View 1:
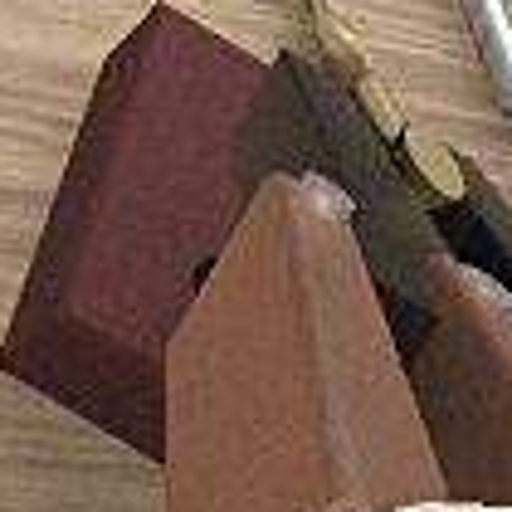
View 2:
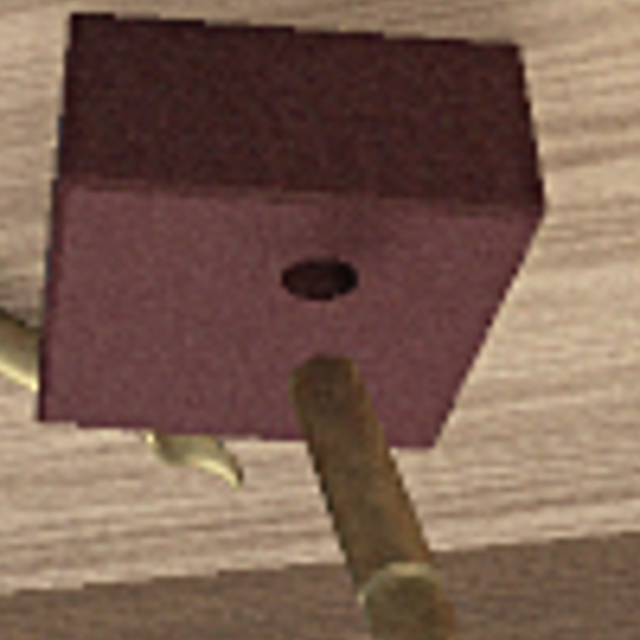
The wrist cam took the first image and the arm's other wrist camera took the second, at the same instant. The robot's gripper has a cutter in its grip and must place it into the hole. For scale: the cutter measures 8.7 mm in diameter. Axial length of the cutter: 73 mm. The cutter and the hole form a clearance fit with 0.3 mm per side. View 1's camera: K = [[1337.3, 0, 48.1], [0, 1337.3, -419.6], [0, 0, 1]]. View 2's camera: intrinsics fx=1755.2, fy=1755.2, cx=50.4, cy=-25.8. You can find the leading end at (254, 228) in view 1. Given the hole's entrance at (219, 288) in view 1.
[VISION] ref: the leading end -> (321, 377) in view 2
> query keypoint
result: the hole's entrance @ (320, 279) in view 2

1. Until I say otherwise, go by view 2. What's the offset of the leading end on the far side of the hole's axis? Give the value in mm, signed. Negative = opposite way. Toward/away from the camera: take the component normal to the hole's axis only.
5.9

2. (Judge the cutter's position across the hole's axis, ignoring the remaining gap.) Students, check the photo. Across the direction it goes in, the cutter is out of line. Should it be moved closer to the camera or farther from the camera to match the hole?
Closer

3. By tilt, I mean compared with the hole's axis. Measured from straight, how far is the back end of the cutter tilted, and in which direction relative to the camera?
18°, toward the camera

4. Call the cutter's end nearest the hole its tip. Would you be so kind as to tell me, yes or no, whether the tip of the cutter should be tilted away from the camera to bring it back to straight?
No
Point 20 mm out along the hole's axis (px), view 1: (285, 242)
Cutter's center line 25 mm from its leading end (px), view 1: (302, 210)
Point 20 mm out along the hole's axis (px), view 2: (329, 435)
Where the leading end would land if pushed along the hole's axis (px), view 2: (317, 306)
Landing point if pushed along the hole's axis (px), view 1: (224, 250)
